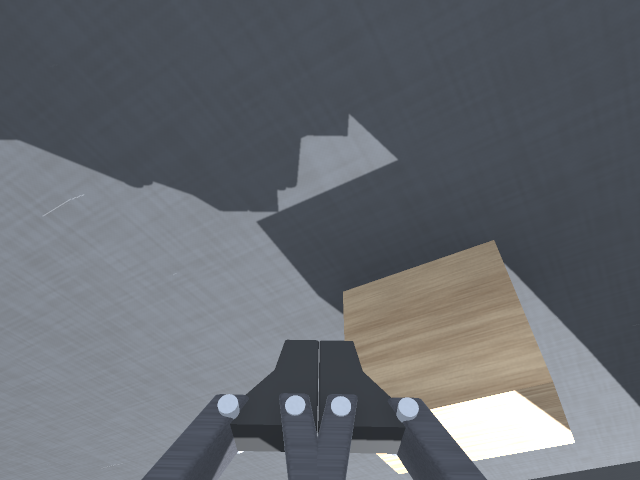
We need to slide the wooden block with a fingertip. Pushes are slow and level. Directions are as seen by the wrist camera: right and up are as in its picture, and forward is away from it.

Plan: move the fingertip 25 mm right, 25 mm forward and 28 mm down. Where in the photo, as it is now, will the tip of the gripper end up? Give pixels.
[393, 420]

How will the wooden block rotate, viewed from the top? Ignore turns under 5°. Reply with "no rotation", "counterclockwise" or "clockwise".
counterclockwise
